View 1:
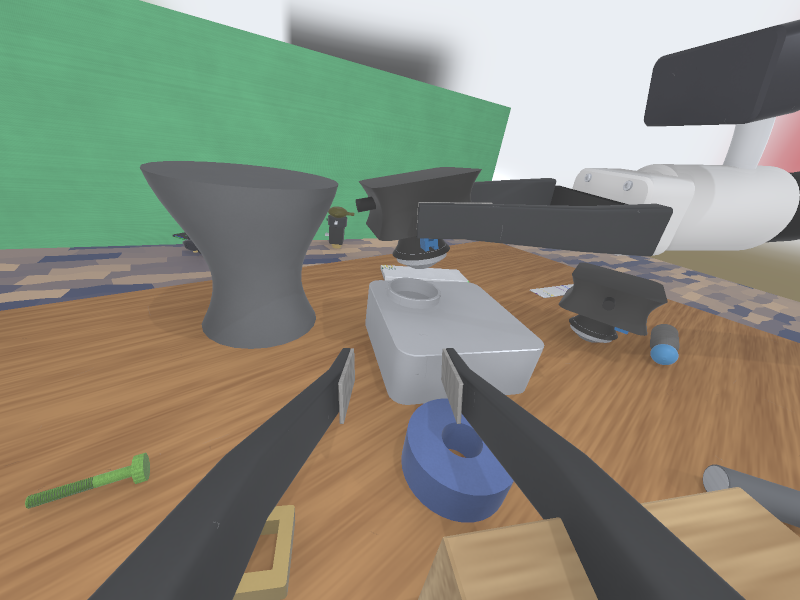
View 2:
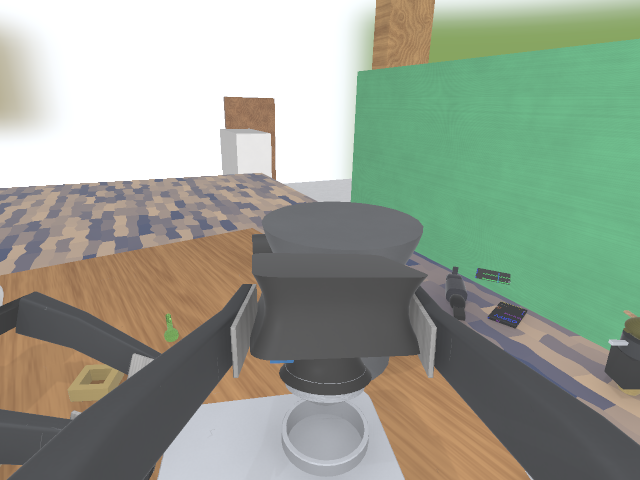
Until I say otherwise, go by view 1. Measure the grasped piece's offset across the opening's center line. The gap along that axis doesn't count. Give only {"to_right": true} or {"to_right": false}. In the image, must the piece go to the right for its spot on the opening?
{"to_right": false}
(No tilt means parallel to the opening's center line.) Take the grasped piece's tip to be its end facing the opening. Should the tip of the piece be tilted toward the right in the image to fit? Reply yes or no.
no
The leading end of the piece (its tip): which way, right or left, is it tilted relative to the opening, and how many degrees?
Right, 15°
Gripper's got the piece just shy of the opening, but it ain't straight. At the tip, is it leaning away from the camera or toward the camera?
Away
